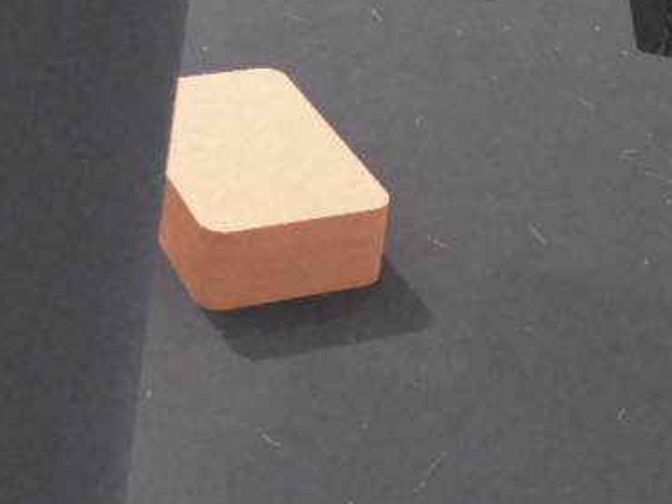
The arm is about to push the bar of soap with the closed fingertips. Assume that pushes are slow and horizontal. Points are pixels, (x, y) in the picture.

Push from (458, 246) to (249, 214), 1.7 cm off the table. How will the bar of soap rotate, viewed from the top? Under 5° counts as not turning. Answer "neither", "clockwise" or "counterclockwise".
clockwise
